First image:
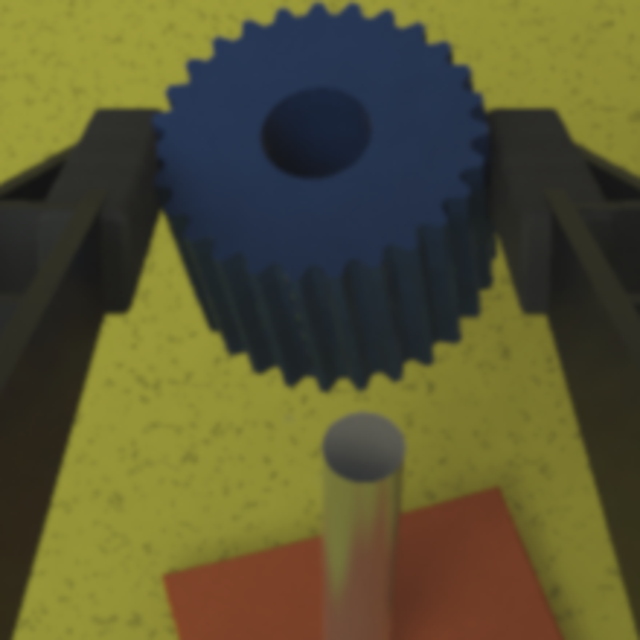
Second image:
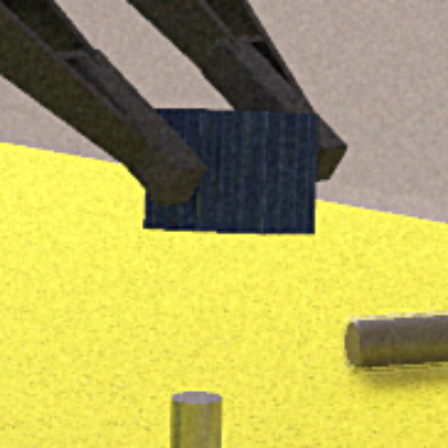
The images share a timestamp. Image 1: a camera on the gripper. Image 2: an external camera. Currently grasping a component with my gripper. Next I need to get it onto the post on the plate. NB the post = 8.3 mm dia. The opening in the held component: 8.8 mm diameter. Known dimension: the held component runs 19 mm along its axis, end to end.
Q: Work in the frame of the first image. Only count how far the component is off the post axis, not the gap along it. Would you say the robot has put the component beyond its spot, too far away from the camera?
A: Yes
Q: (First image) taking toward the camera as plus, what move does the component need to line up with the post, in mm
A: +3.8 mm
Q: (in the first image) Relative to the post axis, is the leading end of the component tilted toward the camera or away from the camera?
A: Away
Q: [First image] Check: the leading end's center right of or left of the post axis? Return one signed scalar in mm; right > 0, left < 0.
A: -2.3
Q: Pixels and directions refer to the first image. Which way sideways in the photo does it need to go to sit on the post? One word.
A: right
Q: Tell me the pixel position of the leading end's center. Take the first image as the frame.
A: (343, 256)
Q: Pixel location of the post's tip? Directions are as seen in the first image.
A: (363, 447)
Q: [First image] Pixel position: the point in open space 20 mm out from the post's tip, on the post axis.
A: (367, 337)
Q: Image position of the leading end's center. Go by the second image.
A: (229, 231)
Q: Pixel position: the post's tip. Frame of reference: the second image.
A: (196, 397)
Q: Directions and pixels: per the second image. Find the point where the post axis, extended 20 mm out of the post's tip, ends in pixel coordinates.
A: (200, 273)
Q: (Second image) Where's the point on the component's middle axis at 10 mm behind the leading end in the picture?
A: (231, 168)
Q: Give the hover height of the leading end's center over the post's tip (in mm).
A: 27.0
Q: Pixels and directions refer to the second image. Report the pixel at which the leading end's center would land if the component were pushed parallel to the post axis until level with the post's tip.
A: (224, 399)
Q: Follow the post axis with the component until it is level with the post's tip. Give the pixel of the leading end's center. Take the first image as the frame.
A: (341, 414)
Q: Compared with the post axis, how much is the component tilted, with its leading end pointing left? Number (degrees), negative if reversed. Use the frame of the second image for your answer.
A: 1
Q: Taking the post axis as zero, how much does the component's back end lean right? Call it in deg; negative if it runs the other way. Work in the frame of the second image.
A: 1
